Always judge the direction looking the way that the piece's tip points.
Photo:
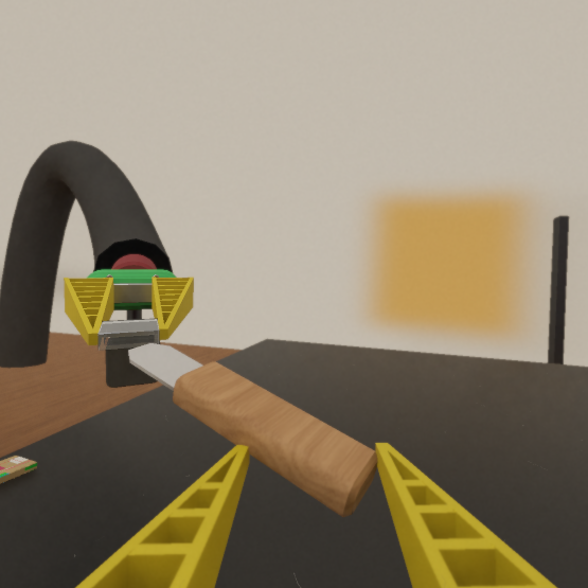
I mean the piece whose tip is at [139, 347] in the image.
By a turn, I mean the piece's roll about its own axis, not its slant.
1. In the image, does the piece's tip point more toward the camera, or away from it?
Away

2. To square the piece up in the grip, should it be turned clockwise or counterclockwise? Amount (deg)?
Counterclockwise, 22.6°
